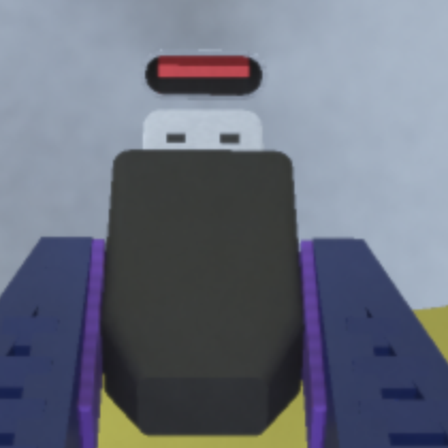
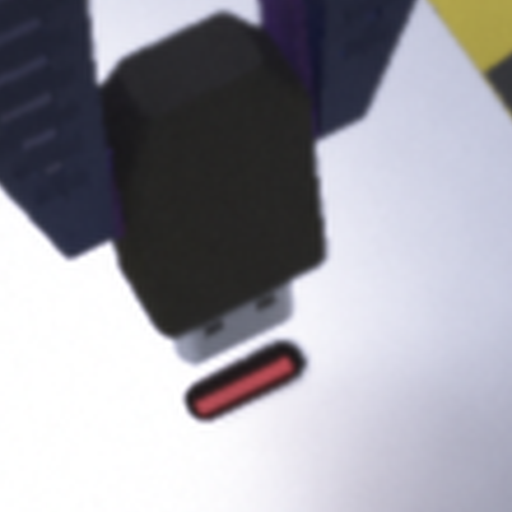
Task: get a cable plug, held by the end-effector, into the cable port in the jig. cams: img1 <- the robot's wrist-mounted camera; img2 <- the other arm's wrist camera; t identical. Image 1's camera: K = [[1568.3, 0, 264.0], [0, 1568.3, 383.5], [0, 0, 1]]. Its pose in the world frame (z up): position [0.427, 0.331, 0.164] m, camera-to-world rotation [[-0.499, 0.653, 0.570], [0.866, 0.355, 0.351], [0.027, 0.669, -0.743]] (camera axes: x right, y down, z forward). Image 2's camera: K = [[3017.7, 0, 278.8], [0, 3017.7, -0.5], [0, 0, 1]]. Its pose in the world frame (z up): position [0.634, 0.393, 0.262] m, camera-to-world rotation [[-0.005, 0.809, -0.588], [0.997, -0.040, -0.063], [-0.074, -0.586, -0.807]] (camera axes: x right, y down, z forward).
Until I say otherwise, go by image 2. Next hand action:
It's lined up and straight, so slide it straight in.
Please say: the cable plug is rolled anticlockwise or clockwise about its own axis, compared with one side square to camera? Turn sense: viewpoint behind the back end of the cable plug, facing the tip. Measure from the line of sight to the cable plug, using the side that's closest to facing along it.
Anticlockwise
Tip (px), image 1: (203, 127)
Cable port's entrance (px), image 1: (203, 75)
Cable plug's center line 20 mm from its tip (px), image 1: (202, 250)
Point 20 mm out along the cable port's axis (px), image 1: (203, 187)
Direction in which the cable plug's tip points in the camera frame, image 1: [-0.03, -0.67, 0.74]
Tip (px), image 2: (233, 327)
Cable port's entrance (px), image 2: (243, 381)
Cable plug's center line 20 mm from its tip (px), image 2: (213, 205)
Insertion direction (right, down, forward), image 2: [0.07, 0.59, 0.81]
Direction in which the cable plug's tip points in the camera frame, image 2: [0.07, 0.59, 0.81]
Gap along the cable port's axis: 9.8 mm
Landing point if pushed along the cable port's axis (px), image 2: (243, 381)
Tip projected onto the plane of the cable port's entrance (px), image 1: (203, 75)
